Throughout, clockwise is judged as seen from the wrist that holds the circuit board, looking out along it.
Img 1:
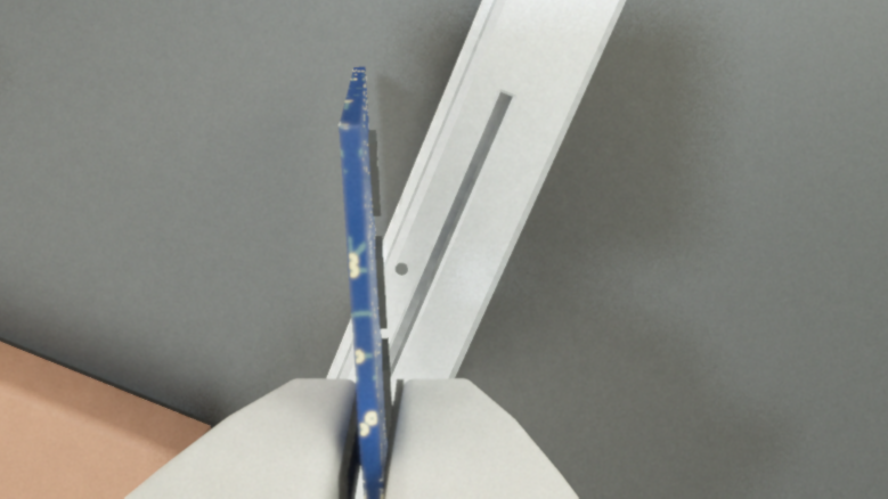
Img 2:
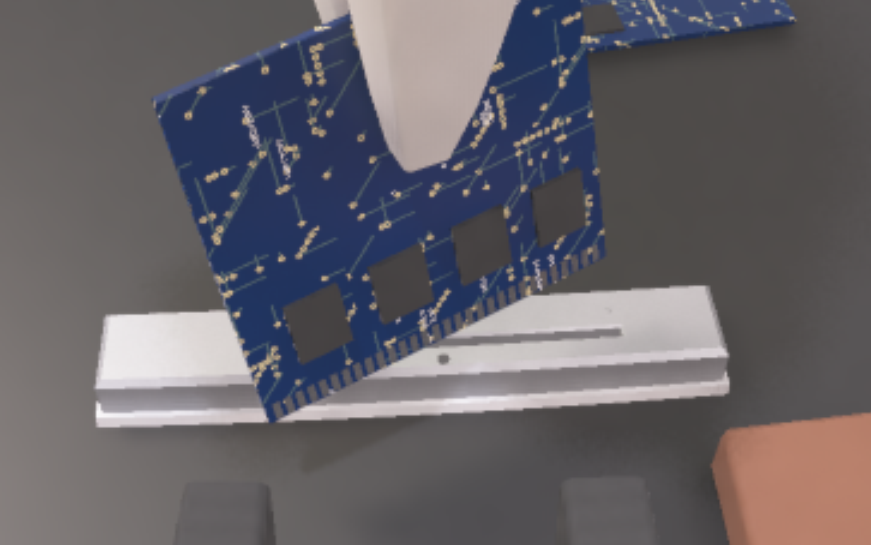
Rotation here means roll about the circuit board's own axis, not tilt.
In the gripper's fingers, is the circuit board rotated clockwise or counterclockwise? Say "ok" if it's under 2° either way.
counterclockwise
